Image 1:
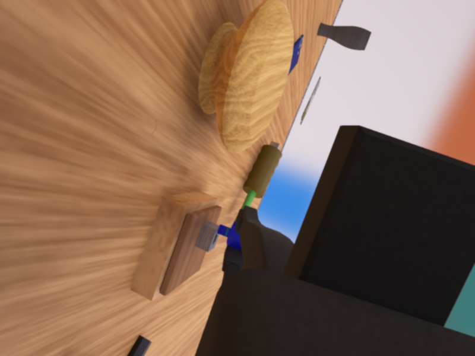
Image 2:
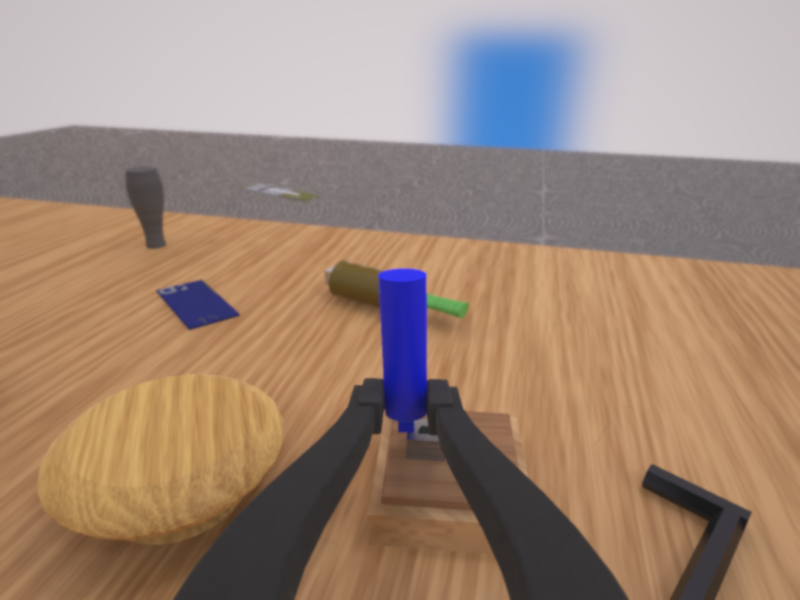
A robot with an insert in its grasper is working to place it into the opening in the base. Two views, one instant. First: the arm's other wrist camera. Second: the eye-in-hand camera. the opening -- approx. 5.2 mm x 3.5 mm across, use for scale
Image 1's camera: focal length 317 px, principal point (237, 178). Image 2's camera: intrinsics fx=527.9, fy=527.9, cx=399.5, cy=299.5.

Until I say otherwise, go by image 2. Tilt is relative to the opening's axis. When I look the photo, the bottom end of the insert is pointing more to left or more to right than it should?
right
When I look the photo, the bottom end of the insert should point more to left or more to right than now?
left
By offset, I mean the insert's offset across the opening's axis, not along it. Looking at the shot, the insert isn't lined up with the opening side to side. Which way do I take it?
Right
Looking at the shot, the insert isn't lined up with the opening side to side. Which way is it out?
Left
